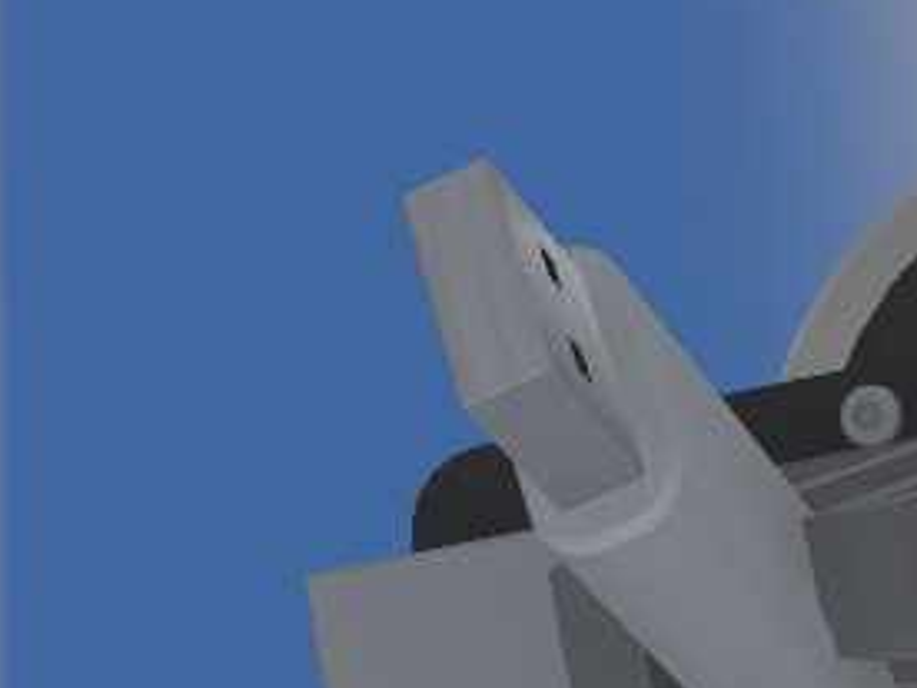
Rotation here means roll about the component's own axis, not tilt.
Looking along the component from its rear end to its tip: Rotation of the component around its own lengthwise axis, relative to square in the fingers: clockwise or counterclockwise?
clockwise
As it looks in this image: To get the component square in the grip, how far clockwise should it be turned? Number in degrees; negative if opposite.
14
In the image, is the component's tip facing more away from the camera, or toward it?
toward
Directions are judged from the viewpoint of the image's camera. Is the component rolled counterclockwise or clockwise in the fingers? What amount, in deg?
14° counterclockwise
